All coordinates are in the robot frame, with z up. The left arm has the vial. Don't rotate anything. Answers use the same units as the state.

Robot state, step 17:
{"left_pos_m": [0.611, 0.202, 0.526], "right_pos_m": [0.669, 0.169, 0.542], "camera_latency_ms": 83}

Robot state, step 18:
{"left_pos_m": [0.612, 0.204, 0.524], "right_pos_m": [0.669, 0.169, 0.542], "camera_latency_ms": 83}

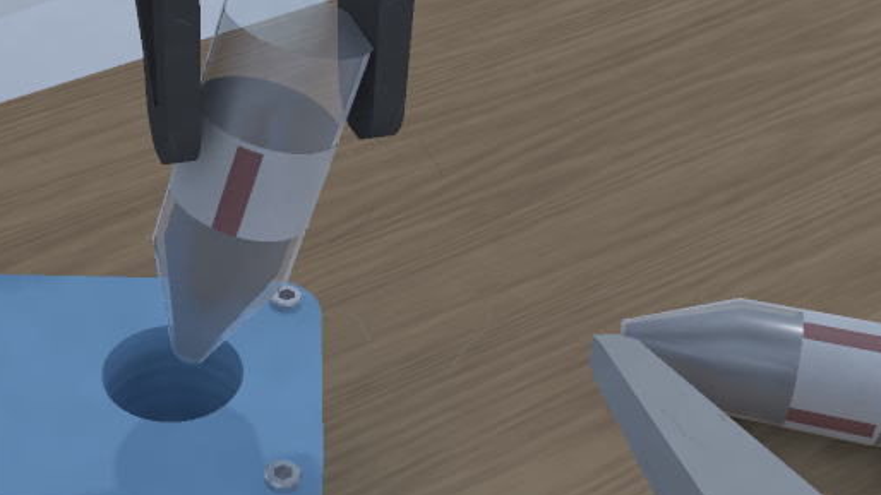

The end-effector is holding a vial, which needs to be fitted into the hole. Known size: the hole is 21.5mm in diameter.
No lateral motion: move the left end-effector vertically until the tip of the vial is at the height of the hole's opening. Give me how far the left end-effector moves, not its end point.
[0.000, 0.000, -0.008]

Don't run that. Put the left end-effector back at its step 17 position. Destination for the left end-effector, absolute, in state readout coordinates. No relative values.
[0.611, 0.202, 0.526]
